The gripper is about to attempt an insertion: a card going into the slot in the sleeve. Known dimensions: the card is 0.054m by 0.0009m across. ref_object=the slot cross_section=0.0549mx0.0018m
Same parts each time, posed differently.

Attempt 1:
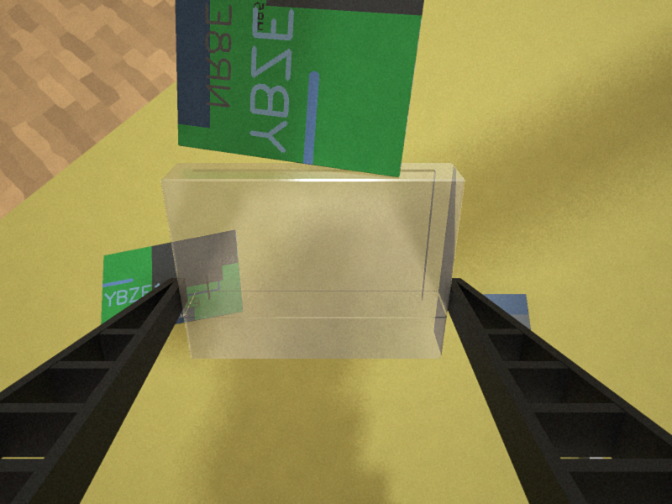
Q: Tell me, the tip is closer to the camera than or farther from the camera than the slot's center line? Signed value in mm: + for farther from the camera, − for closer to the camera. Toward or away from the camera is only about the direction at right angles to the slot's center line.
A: 3.1
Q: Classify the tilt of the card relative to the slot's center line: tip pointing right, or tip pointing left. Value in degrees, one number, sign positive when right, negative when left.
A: -6
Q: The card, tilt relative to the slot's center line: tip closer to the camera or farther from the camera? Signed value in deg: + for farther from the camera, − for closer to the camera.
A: -6
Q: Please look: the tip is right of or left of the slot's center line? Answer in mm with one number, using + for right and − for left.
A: -6.9
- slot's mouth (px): (313, 170)
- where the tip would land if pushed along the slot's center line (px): (283, 167)
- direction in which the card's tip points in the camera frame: [-0.09, 0.93, 0.35]

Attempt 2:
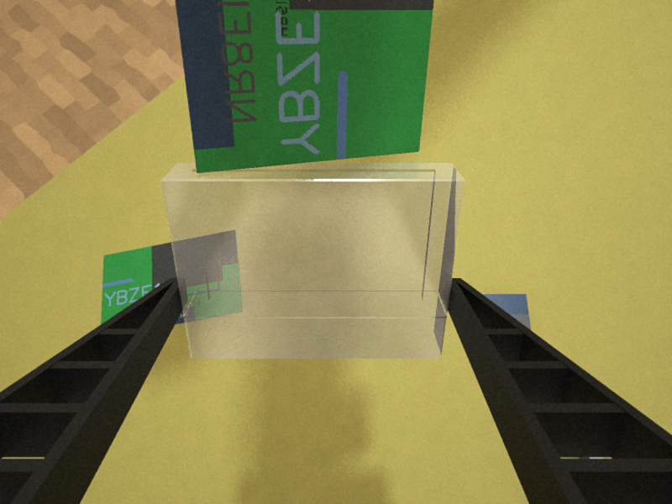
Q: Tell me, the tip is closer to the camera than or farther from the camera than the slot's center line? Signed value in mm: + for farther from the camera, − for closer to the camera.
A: 4.3
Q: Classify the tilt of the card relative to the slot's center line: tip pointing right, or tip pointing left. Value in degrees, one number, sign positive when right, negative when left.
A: -1
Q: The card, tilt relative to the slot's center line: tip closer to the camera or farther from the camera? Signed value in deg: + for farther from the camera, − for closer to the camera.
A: 1
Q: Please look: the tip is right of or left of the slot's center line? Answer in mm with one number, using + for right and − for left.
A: 0.5
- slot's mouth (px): (313, 170)
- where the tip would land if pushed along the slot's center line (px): (315, 165)
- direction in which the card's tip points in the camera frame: [-0.01, 0.88, 0.47]

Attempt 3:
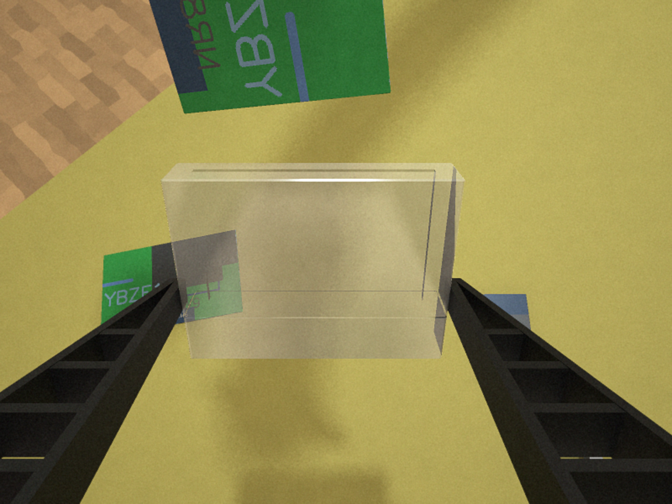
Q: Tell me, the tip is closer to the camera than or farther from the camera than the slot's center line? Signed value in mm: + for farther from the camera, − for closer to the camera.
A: 17.4
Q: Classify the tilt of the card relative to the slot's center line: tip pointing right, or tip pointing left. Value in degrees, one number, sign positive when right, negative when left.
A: 9
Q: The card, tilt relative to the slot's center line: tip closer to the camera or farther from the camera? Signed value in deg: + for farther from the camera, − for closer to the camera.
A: 3
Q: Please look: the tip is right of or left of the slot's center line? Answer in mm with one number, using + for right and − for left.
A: -7.1
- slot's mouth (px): (313, 170)
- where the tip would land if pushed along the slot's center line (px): (283, 150)
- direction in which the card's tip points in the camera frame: [0.15, 0.85, 0.51]

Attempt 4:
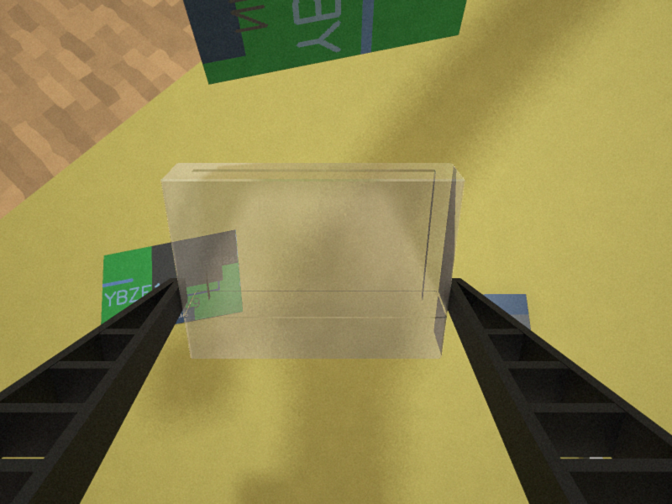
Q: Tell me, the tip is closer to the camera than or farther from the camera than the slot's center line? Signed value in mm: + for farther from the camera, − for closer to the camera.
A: 2.8
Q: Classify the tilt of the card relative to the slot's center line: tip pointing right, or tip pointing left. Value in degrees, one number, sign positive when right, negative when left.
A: 2
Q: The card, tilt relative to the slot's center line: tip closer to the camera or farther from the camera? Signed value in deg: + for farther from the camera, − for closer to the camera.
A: 33
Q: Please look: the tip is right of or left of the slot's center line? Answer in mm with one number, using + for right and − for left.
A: 5.2
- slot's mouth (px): (313, 170)
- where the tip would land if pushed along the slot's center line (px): (336, 166)
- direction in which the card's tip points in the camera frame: [0.02, 0.50, 0.87]
